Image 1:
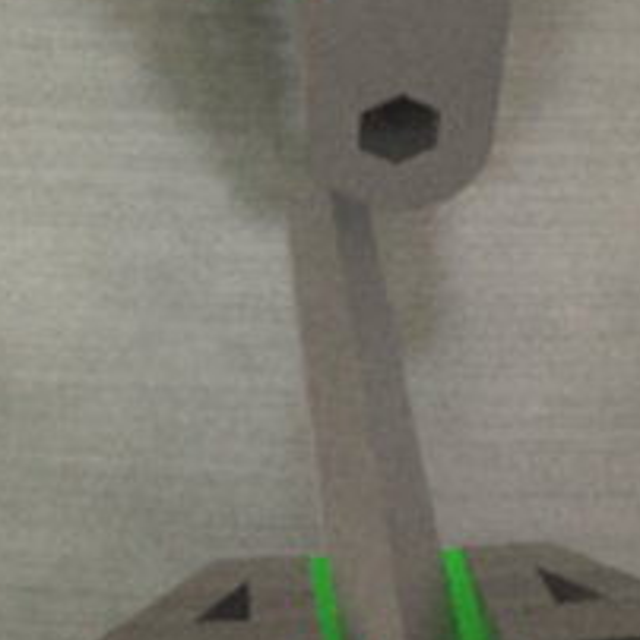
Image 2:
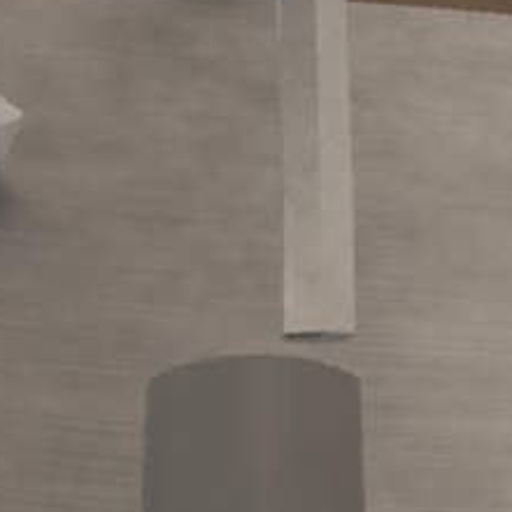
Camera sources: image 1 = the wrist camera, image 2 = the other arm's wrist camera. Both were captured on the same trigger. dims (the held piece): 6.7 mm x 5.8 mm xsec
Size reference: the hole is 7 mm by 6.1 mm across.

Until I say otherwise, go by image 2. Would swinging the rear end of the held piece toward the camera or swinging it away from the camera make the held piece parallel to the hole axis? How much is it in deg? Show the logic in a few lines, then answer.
Leading end at x=316, y=340
20 mm back along its center line: x=313, y=108
If it were straight, that would be at x=308, y=129
The difference has a component of 26.0 px toward the camera
At about 5.71 px/mm, that's 26.0 / 5.71 = 4.6 mm
Its rear end leans asin(4.6 / 20) = 13° that way, so its leading end points away from the camera
Answer: away, 13°

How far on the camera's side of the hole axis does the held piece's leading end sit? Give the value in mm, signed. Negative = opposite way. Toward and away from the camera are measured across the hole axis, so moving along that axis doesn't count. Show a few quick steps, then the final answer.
Image 2: leading end at x=316, y=340, hole at x=244, y=437
Image 1: leading end at x=326, y=223, hole at x=398, y=130
Let g be the gap along the axis, d the offset away from image 2's camera, and s the offset to the right in image 2
s ≈ 5.9 mm
In image 2 it looks 7.9 mm out along the axis: 0.97 g - 0.25 d + 0.01 s = 7.9
In image 1 it looks 5.7 mm out along the axis: 0.66 g + 0.72 d - 0.21 s = 5.7
Solving: g = 8.5 mm, d = 1.8 mm
Answer: -1.8

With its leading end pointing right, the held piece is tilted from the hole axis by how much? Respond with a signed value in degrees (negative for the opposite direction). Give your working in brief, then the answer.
Leading end at x=316, y=340
20 mm back along its center line: x=313, y=108
If it were straight, that would be at x=308, y=129
The difference has a component of 5.0 px right
At about 11.32 px/mm, that's 5.0 / 11.32 = 0.4 mm
Its rear end leans asin(0.4 / 20) = 1° that way, so its leading end points left
Answer: -1
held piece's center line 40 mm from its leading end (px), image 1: x=390, y=619
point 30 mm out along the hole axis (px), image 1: x=452, y=442
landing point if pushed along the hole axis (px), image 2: x=319, y=441
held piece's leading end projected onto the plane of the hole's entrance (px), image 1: x=318, y=145

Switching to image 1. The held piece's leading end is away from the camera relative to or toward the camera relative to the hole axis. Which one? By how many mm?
away, 0.3 mm
